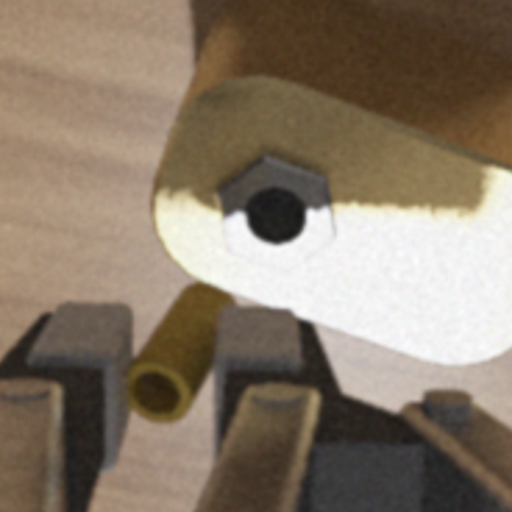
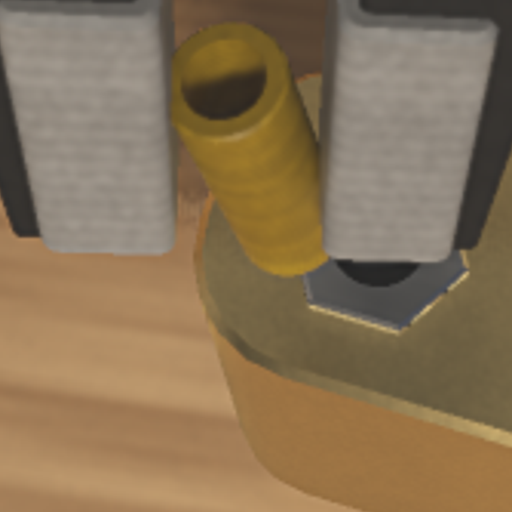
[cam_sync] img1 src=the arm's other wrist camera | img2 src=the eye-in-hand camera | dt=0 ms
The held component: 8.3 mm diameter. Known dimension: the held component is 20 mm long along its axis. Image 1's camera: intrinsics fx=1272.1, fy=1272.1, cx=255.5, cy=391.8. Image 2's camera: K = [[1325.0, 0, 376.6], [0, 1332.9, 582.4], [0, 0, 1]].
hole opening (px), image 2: (378, 241)

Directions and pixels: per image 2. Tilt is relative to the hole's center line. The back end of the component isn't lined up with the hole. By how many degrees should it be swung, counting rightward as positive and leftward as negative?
+9°
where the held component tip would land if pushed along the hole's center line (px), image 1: (222, 253)
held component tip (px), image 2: (291, 225)
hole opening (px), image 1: (275, 217)

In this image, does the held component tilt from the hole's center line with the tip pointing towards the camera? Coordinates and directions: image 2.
yes

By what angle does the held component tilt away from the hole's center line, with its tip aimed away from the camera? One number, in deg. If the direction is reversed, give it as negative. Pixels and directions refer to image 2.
-2
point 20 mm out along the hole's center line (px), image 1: (261, 293)
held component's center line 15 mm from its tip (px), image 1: (169, 372)
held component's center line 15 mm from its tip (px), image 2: (242, 119)
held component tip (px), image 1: (207, 311)

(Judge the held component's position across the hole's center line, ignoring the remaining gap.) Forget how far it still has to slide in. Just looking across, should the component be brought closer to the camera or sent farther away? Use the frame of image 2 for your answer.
farther away
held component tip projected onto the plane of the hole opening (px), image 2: (301, 302)
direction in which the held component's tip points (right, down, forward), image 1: [0.26, -0.51, 0.82]
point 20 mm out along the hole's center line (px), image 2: (380, 124)

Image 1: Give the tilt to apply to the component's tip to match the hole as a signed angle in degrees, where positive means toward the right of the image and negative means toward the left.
-9°

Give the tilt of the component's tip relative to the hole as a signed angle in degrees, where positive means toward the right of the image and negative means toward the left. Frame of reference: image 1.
+9°
